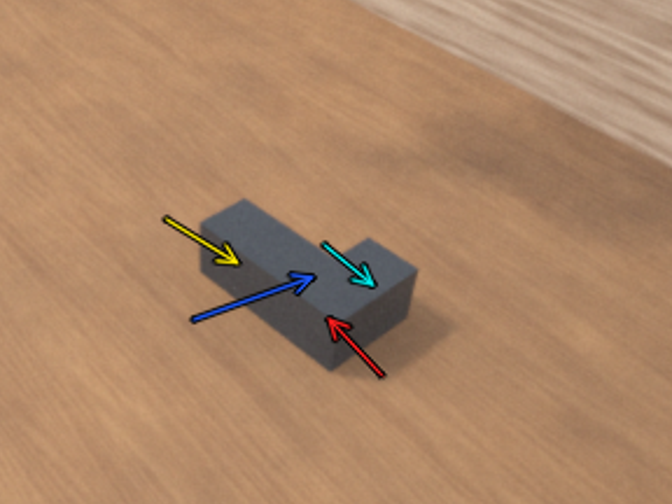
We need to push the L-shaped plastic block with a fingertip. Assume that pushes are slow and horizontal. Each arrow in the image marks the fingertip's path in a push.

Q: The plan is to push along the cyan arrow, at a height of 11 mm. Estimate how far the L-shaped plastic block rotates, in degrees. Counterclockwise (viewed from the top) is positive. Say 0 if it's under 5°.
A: -19
